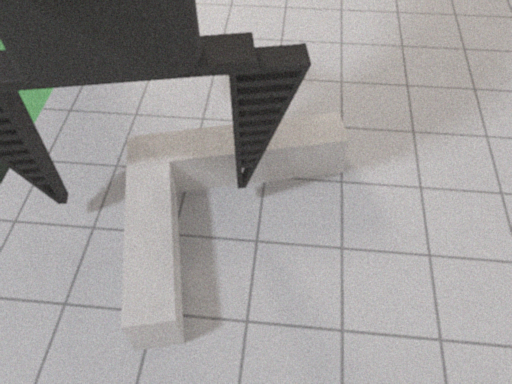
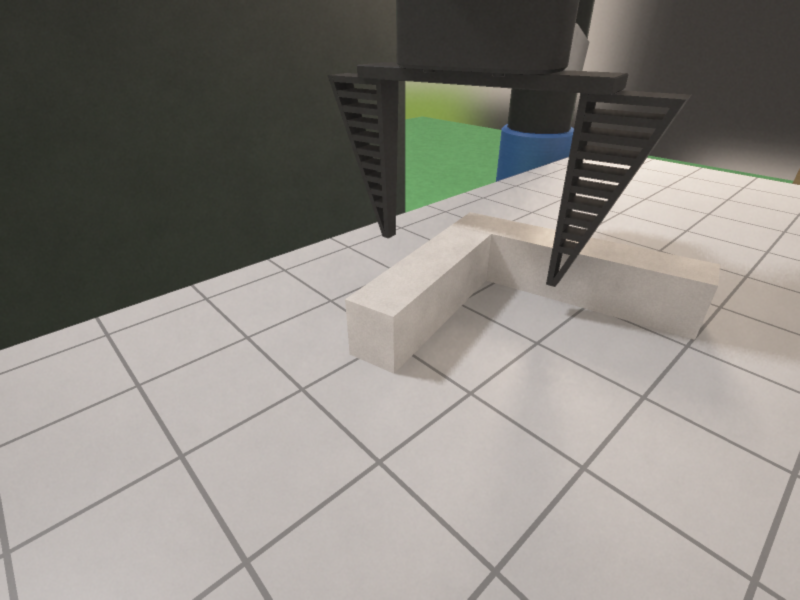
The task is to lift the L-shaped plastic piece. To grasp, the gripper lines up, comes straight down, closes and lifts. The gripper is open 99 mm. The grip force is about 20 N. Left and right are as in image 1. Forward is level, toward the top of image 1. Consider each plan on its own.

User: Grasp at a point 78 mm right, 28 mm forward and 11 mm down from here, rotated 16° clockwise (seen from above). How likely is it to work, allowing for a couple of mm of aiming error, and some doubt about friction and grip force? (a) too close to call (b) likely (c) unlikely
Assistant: c

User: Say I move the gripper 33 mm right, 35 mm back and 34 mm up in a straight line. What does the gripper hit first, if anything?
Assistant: Nothing

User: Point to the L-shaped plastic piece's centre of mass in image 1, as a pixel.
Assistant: [205, 191]

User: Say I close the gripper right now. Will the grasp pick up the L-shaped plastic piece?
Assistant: Yes.

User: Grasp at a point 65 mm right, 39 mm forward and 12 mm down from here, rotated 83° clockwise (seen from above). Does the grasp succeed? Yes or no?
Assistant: Yes

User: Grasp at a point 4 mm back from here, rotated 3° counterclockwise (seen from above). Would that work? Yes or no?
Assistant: Yes

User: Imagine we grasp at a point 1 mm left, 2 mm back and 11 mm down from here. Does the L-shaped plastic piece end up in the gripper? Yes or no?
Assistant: Yes

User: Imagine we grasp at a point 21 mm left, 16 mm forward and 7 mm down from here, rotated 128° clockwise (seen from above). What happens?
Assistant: It slips out as the fingers close.

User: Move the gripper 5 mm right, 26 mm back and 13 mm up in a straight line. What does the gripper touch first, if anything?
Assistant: Nothing

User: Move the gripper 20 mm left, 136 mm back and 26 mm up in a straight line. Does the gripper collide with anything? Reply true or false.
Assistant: false

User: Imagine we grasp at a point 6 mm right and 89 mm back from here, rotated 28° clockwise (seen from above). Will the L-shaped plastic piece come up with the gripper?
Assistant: No.

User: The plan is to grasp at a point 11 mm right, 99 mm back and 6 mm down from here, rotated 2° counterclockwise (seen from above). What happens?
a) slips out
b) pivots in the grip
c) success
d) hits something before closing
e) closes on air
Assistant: e

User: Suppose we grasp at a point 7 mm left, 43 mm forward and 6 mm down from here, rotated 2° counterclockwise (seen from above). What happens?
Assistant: The fingers miss it, and close on air.
